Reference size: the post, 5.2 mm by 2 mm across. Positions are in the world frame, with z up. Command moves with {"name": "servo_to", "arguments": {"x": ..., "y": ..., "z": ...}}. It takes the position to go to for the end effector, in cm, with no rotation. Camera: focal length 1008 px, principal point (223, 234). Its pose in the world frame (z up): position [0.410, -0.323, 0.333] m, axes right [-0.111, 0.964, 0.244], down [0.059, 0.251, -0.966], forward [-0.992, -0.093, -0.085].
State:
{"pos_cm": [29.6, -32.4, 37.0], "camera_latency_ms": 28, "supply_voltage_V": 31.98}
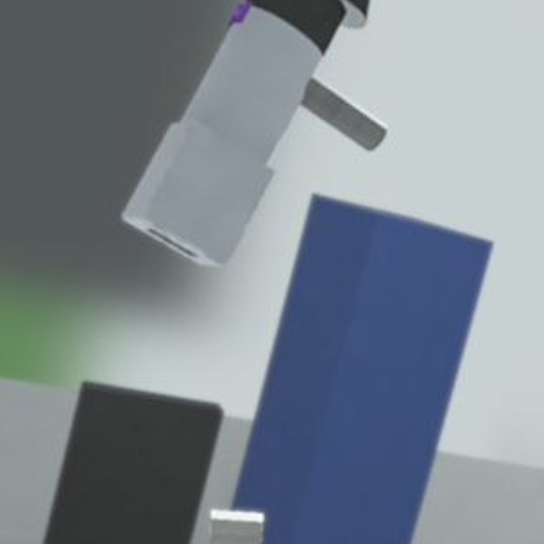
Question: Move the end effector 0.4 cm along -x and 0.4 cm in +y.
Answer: {"name": "servo_to", "arguments": {"x": 29.2, "y": -32.0, "z": 37.0}}
